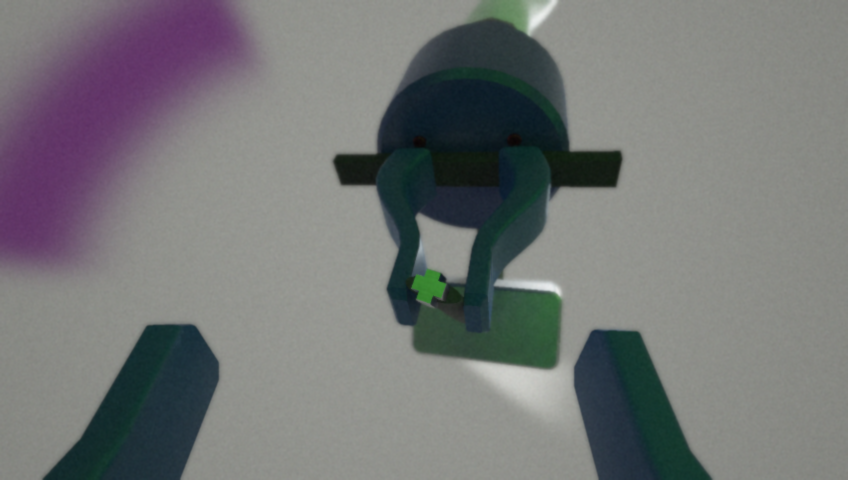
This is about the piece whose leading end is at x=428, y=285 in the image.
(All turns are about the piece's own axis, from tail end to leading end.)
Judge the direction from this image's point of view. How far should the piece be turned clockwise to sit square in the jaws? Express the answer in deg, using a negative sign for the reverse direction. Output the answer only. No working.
-14
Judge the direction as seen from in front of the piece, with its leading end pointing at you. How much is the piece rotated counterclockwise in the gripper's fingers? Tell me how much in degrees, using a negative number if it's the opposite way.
-14
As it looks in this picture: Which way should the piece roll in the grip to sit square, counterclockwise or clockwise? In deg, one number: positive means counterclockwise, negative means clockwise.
14
